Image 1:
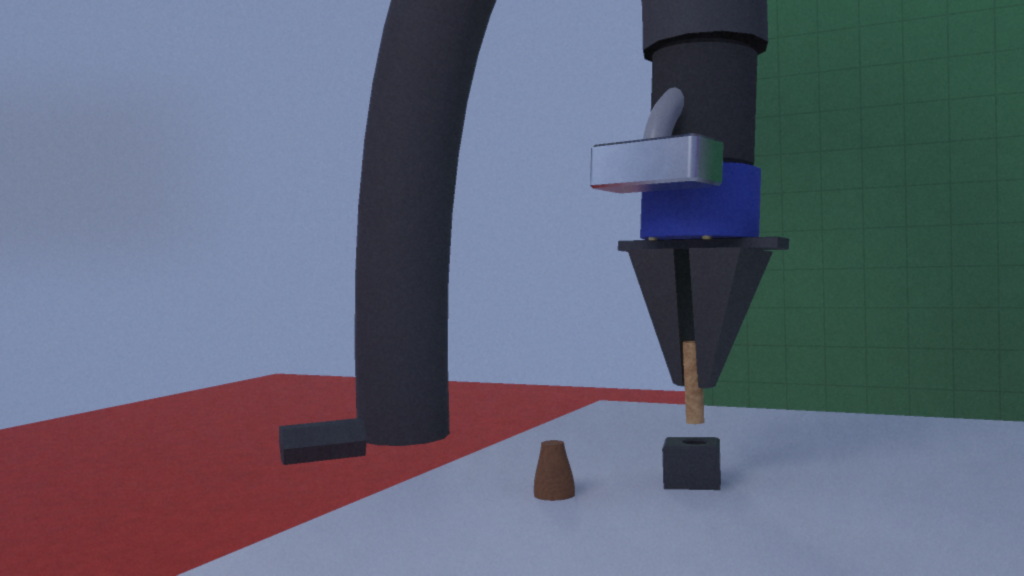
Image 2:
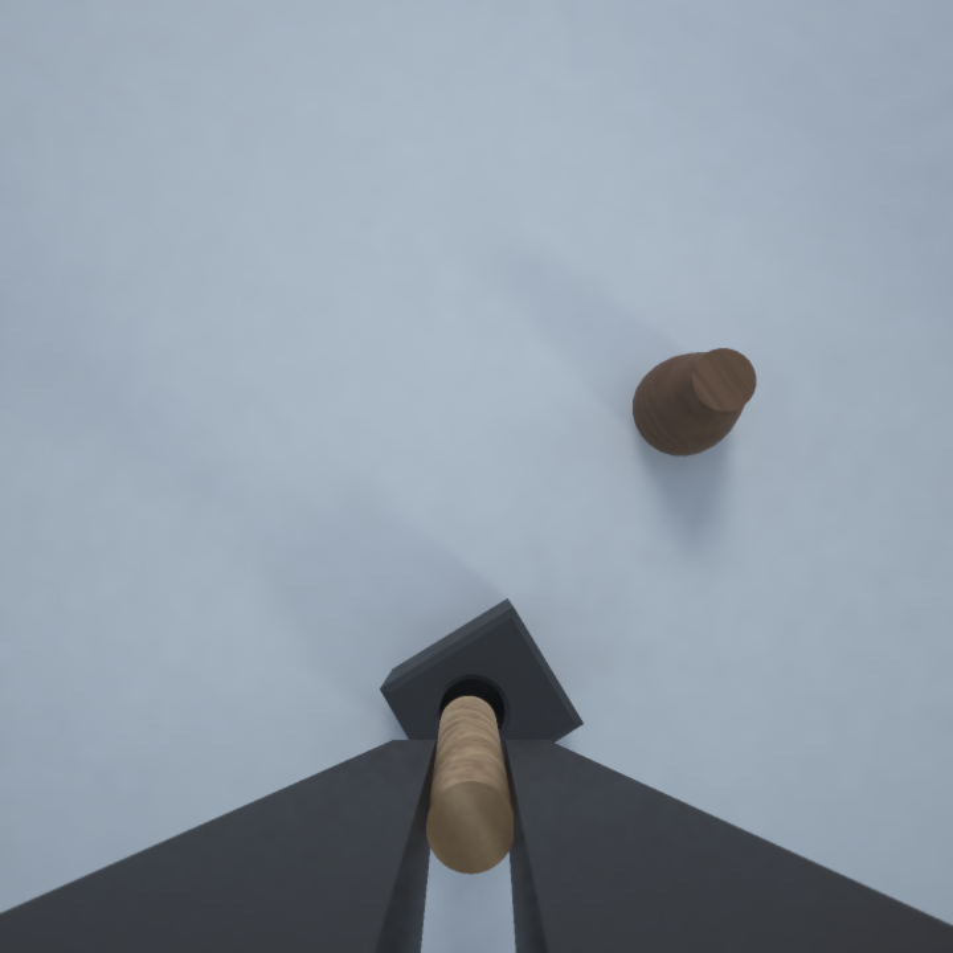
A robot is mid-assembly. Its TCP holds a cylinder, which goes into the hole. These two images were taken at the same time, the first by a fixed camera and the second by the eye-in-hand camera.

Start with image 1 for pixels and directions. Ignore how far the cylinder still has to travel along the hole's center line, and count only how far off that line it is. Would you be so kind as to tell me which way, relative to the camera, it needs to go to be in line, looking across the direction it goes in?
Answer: Away from the camera
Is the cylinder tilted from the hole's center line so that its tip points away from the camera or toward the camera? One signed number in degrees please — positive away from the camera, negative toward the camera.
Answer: 0
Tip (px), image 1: (695, 422)
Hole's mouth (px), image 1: (695, 441)
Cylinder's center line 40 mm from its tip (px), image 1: (692, 349)
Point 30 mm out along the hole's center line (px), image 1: (693, 386)
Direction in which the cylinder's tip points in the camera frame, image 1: [0.05, 1.00, 0.04]
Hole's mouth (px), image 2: (471, 713)
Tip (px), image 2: (468, 725)
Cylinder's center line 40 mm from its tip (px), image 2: (470, 813)
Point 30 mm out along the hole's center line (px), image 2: (471, 763)
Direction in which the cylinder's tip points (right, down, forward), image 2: [-0.02, 0.10, 0.99]
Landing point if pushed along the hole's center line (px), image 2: (468, 710)
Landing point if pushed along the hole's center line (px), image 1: (695, 441)
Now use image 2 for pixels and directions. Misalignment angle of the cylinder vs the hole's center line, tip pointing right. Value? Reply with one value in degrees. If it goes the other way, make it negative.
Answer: -1
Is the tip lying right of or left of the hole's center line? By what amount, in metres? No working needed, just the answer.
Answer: Left, 0.001 m
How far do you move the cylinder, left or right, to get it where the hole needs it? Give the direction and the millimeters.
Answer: 1 mm right
